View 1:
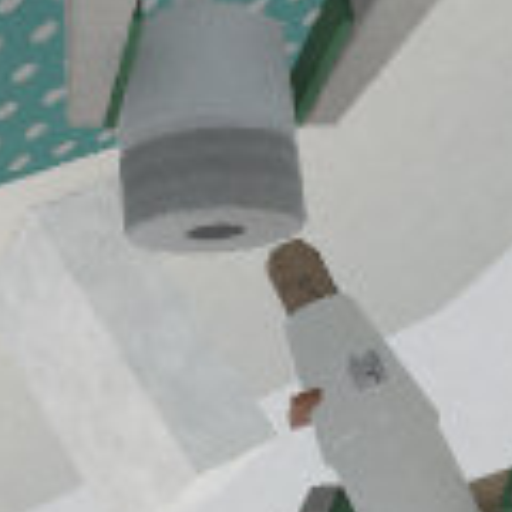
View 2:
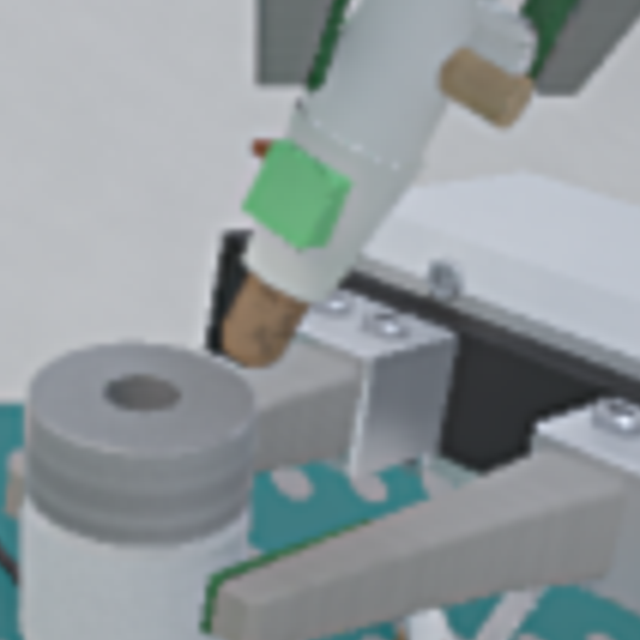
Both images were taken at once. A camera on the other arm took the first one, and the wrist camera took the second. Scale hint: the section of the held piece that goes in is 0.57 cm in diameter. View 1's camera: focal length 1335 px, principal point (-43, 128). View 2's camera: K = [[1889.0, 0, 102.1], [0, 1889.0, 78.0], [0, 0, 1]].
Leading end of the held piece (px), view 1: (286, 250)
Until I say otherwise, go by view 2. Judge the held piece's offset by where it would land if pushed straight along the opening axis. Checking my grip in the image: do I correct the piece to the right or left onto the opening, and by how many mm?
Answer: Left, 9 mm
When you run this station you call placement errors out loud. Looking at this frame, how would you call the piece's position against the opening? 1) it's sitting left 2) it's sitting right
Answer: 2
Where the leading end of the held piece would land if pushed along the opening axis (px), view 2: (243, 395)
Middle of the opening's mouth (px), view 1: (215, 232)
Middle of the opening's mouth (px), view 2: (142, 392)
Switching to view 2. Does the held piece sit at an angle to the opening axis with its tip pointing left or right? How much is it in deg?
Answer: Left, 22°
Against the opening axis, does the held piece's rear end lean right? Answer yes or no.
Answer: Yes
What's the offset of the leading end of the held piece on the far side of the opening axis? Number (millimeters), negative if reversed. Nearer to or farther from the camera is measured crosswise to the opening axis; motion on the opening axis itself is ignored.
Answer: 1
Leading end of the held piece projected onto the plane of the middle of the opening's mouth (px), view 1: (282, 216)
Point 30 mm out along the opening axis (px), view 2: (159, 57)
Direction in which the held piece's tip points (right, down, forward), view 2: [-0.41, 0.87, 0.26]
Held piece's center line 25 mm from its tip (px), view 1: (397, 470)
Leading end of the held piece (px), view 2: (245, 355)
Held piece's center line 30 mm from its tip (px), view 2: (406, 43)
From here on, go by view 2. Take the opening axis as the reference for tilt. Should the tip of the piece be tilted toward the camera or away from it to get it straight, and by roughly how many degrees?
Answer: Away from the camera, 4°
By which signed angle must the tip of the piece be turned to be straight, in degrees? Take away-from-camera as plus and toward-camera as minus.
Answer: +4°
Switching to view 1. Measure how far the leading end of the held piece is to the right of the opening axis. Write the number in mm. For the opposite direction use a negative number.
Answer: 7
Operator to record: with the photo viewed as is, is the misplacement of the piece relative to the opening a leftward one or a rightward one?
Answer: Rightward
